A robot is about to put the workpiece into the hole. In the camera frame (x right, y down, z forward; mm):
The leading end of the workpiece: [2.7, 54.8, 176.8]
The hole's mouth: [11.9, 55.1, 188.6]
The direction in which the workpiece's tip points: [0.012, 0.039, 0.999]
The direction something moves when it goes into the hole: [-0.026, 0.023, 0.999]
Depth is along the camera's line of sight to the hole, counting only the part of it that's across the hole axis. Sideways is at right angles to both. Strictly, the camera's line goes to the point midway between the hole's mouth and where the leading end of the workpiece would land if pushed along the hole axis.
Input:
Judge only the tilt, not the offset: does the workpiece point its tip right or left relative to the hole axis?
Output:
Right
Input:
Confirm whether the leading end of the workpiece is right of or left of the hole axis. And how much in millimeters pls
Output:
9.2 mm left
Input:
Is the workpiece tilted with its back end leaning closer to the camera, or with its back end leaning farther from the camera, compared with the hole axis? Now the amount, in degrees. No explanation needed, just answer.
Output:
1.4° closer
